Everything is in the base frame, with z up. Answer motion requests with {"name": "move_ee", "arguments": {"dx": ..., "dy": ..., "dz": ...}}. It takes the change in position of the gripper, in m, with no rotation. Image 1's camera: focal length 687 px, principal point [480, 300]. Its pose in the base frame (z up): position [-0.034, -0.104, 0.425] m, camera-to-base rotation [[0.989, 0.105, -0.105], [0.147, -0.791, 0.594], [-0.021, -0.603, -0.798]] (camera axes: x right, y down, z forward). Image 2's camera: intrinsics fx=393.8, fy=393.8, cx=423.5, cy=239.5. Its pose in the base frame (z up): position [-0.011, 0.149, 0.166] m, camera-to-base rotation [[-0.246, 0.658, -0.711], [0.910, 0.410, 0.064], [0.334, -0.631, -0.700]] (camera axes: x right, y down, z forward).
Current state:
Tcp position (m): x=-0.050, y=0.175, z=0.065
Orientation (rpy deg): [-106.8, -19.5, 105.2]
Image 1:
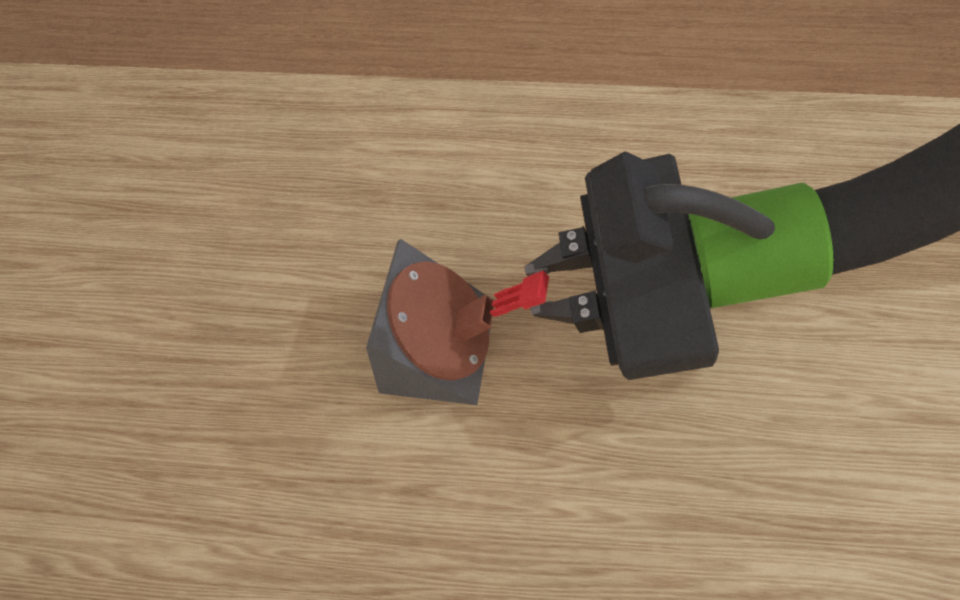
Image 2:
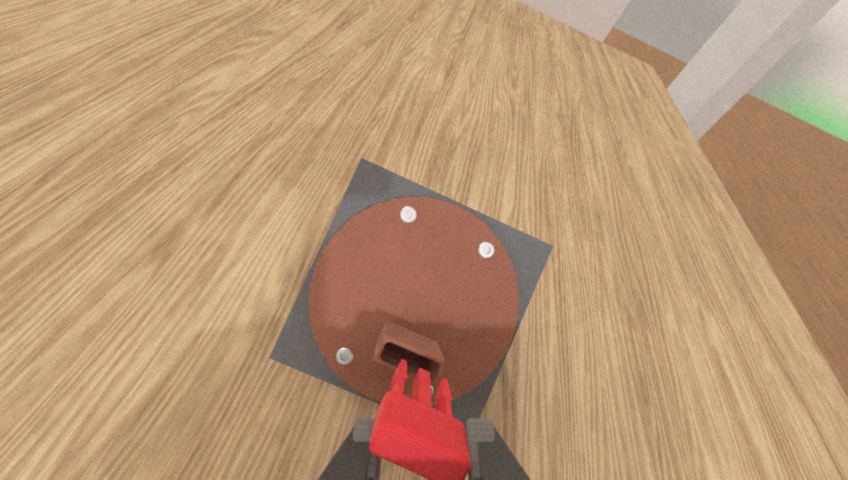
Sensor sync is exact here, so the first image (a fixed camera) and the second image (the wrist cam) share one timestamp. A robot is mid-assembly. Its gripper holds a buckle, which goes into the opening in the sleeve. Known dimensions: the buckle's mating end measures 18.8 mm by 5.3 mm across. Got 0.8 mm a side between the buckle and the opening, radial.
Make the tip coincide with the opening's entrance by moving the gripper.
{"name": "move_ee", "arguments": {"dx": -0.004, "dy": -0.005, "dz": 0.000}}
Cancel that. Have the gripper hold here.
{"name": "move_ee", "arguments": {"dx": 0.000, "dy": 0.000, "dz": 0.000}}
